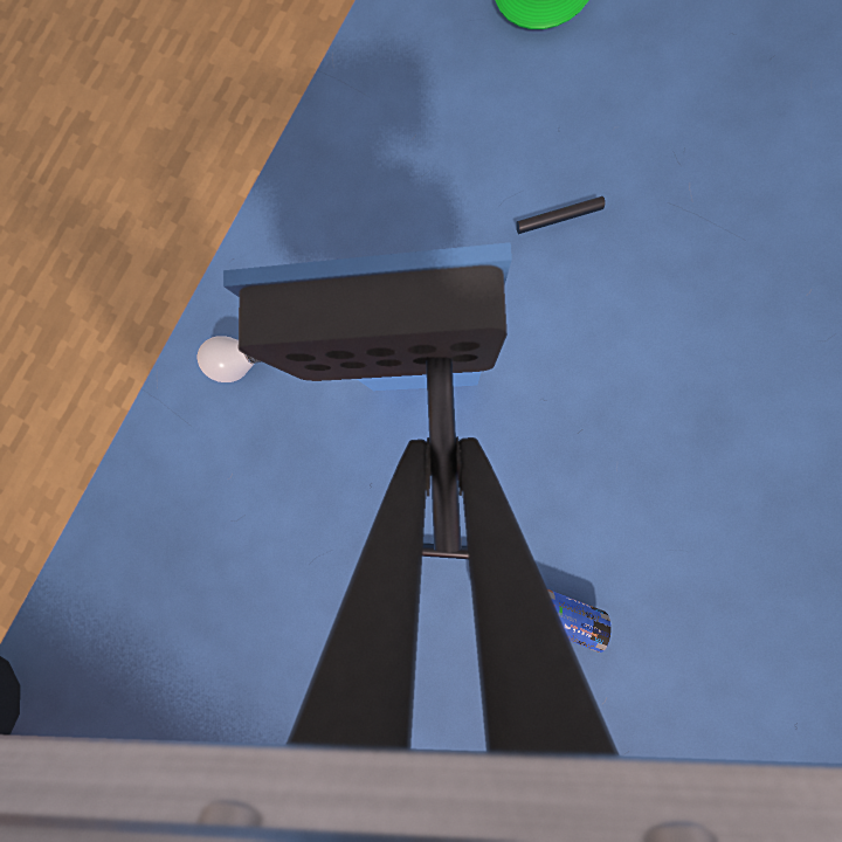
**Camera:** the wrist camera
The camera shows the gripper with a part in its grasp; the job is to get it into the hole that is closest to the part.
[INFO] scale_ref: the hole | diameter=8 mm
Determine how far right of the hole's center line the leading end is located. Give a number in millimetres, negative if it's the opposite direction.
4
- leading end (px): [438, 360]
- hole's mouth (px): [426, 360]
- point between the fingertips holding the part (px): [443, 450]
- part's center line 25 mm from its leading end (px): [442, 446]
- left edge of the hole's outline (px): [412, 361]
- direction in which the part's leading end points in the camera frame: [-0.04, -1.00, 0.08]
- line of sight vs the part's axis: 75 deg
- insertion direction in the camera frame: [-0.03, -1.00, 0.09]

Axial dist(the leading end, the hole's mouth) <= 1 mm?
yes
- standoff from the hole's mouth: 0 mm
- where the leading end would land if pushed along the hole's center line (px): [438, 360]
